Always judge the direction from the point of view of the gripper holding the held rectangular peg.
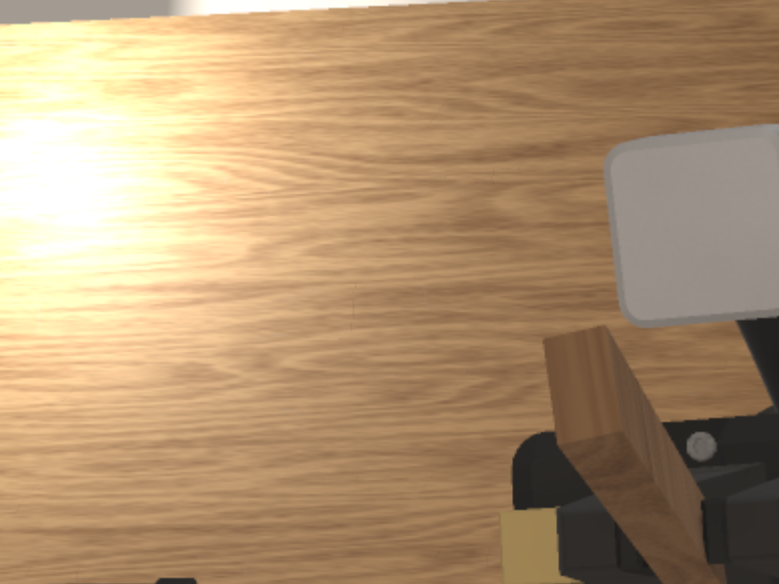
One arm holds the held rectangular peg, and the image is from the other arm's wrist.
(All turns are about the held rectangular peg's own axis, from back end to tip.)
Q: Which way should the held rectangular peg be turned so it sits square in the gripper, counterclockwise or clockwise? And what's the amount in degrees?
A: 9 degrees counterclockwise
